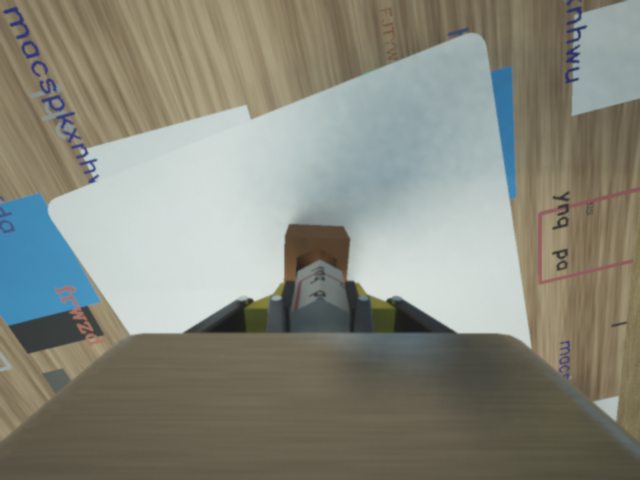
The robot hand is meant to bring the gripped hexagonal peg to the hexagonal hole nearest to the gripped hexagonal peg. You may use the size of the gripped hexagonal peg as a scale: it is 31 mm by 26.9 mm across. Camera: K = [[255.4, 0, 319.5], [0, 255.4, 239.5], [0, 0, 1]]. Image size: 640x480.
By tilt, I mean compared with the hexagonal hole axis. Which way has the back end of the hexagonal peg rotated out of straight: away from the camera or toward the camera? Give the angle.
Away from the camera, 1.5°
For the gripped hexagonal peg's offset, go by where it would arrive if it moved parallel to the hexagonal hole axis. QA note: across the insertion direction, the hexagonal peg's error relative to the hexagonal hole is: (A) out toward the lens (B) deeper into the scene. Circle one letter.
B
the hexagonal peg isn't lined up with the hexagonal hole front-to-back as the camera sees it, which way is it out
back, away from the camera
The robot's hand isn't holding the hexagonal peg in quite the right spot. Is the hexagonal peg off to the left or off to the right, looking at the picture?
It's off to the right.
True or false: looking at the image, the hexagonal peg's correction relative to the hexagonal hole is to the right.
False
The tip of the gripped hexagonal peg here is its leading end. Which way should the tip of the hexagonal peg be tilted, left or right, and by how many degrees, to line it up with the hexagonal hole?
Left, 2.1 degrees
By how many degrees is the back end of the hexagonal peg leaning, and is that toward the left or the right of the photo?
2.1°, toward the left.
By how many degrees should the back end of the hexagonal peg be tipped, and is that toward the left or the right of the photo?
2.1°, toward the right.
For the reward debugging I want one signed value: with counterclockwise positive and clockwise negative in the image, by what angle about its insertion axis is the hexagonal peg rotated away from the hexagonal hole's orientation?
3.1°
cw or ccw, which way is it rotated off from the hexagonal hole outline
ccw
